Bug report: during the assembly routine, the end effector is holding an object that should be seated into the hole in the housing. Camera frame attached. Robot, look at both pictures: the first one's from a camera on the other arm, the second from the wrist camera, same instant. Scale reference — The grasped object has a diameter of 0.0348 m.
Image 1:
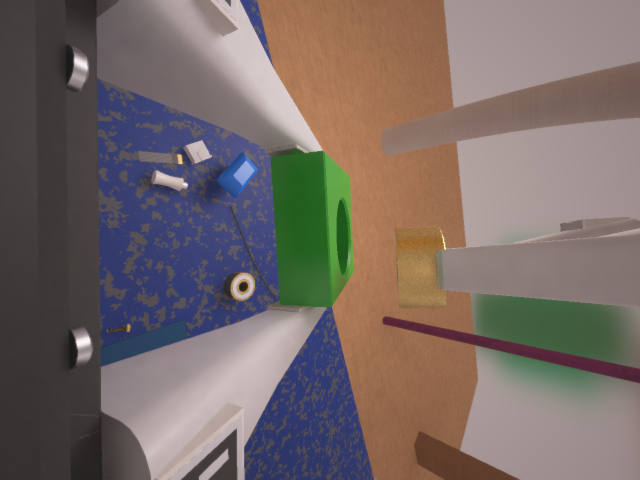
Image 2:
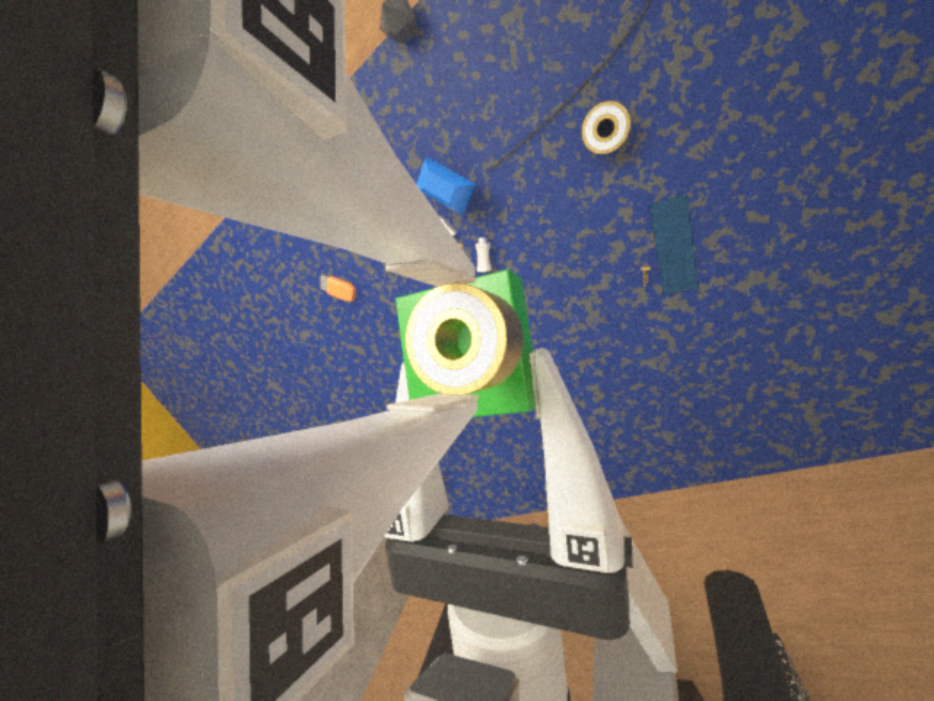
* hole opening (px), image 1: (344, 237)
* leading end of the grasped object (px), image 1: (397, 267)
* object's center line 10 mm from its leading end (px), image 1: (421, 266)
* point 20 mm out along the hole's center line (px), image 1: (388, 235)
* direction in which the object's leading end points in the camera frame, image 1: [-0.96, 0.05, 0.27]
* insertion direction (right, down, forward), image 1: [-0.96, 0.03, 0.27]
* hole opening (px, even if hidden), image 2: (466, 342)
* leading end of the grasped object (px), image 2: (475, 340)
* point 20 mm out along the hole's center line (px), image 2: (443, 341)
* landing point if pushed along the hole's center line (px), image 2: (497, 342)
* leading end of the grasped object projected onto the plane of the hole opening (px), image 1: (345, 267)
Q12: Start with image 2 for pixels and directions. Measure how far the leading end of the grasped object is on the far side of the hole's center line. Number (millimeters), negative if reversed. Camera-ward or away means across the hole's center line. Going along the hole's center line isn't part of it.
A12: -13.9
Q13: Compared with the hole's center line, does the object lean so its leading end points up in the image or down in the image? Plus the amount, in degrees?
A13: 0°
